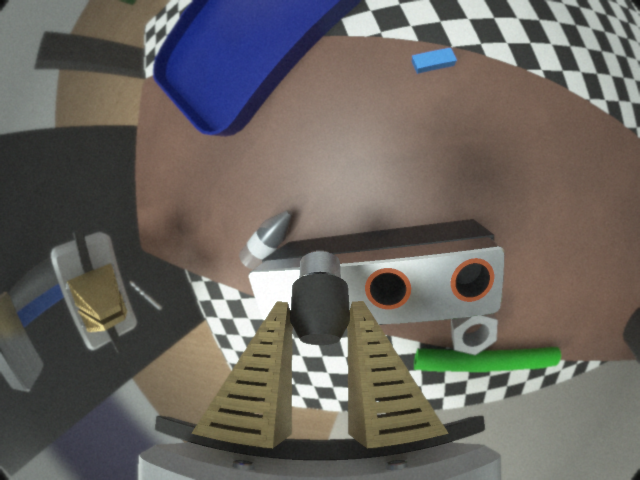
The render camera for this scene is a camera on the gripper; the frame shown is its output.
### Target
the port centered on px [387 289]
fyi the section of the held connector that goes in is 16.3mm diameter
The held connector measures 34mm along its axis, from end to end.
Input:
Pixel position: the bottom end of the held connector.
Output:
(320, 258)

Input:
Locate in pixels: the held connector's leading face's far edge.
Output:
(315, 266)

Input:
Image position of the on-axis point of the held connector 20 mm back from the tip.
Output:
(320, 302)

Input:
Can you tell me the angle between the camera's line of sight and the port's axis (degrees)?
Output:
28

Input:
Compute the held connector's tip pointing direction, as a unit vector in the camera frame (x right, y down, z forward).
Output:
[0.00, -0.76, 0.65]

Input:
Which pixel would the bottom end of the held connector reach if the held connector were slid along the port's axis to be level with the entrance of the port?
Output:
(326, 251)

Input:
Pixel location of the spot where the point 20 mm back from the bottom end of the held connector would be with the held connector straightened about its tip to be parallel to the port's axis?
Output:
(301, 278)

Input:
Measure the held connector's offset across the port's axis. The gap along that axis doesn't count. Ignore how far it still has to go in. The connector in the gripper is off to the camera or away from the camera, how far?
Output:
To the camera, 4 mm.

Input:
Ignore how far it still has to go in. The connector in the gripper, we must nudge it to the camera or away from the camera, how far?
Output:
Away from the camera, 4 mm.

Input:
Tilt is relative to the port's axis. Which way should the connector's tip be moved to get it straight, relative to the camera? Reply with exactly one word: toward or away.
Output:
away

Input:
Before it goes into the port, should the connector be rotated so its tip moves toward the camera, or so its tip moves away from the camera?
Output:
It should be rotated so its tip moves away from the camera.
